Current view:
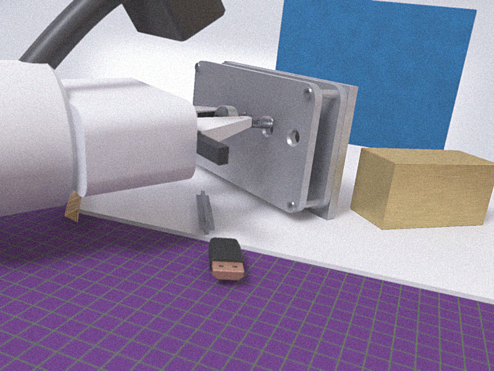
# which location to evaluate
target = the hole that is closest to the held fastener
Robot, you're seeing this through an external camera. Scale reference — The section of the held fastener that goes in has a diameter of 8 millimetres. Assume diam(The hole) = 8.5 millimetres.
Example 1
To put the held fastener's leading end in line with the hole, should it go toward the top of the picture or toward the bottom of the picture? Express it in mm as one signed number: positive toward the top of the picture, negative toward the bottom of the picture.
-3
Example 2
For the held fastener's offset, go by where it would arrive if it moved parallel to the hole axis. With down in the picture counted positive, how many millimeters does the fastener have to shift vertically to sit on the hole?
3 mm
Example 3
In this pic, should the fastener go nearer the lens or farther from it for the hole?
Farther
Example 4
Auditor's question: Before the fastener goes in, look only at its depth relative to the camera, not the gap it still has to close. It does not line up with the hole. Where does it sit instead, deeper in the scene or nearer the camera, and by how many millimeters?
Nearer the camera, 4 mm
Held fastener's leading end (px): (269, 122)
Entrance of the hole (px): (267, 128)
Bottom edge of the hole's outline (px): (267, 135)
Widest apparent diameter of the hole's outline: 13 px
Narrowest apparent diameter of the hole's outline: 8 px
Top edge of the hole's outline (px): (267, 121)
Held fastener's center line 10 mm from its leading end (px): (256, 121)
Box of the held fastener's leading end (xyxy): [265, 116, 273, 128]
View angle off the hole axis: 51°
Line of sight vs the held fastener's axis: 50°
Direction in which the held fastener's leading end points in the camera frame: [0.79, -0.01, 0.61]
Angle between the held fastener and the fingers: 9°
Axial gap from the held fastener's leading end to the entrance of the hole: 2 mm
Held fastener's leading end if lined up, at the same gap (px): (265, 128)
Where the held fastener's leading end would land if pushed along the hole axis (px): (271, 122)
